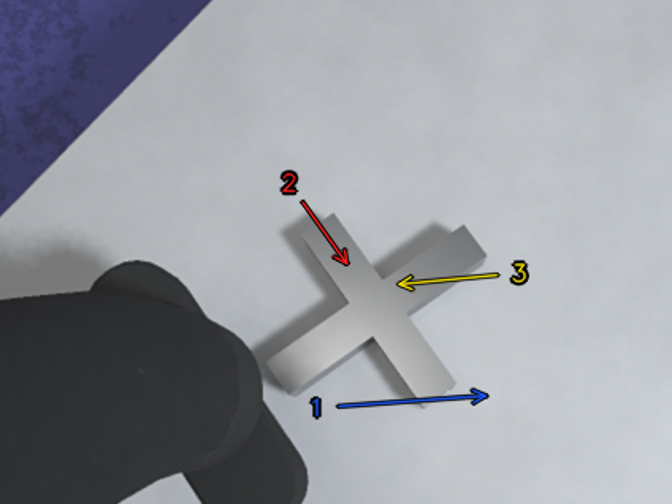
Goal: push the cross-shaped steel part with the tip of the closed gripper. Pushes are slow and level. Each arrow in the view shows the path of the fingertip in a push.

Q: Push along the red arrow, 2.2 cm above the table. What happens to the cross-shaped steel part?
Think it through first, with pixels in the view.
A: The push goes from (302, 201) to (346, 263).
In the view, it goes mostly down.
The center of mass is at (378, 311).
The push's line passes through the center of mass.
Pushing down, through the center of mass, slides it with almost no turn.
Answer: It slides along with almost no turn.
